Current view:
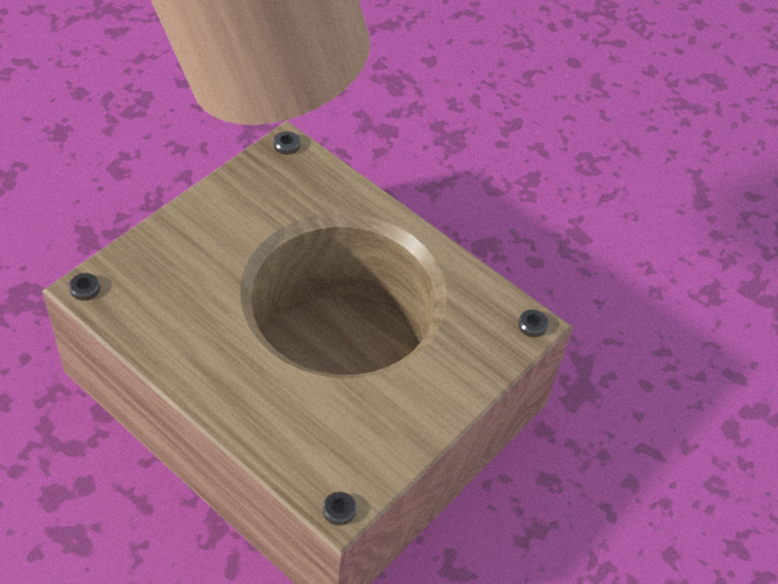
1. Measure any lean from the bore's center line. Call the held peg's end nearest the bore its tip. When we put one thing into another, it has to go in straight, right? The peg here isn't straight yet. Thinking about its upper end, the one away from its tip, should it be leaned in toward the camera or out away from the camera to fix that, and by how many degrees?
In toward the camera, 4.1 degrees.
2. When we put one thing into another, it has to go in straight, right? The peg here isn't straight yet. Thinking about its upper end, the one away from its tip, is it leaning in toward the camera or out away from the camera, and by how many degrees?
Out away from the camera, 4.1 degrees.
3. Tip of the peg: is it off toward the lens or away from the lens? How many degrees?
Toward the lens, 4.1°
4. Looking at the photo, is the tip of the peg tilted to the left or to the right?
To the right.
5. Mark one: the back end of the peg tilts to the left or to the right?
left
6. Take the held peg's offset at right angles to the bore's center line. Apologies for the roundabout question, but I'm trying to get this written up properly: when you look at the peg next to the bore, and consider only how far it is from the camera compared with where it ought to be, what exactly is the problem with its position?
It's too far from the camera
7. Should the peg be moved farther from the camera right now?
No
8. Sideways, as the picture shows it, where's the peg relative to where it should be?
Too far left
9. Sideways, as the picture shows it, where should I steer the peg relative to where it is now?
Further right
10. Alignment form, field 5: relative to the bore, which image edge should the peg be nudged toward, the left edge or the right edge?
Right edge
